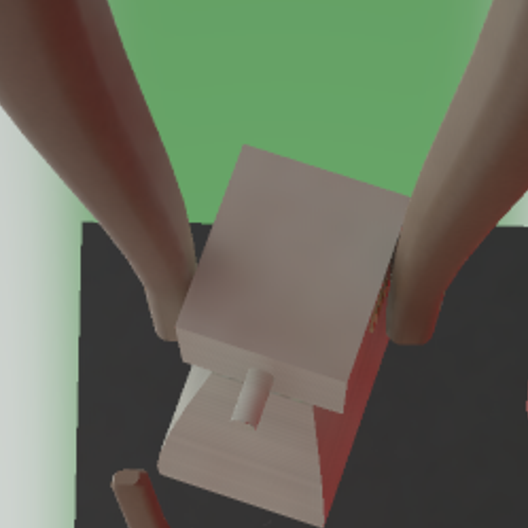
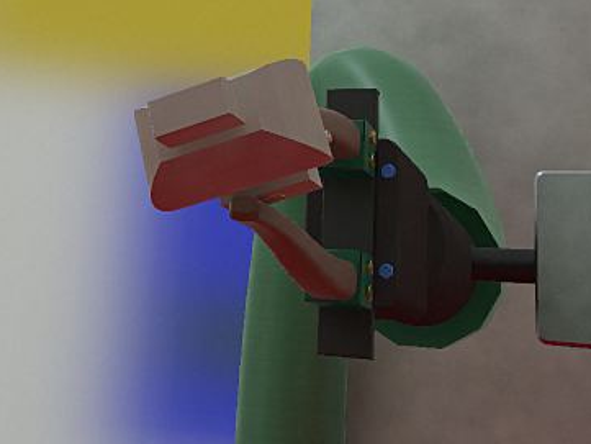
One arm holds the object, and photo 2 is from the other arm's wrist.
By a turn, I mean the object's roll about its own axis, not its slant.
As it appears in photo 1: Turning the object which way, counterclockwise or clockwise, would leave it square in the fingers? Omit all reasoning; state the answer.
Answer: counterclockwise
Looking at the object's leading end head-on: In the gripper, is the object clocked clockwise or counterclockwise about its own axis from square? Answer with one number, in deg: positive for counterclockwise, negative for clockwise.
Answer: +18
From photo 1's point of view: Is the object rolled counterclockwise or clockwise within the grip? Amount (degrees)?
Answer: 18° clockwise
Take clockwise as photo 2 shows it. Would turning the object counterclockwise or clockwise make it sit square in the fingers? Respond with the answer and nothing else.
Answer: clockwise
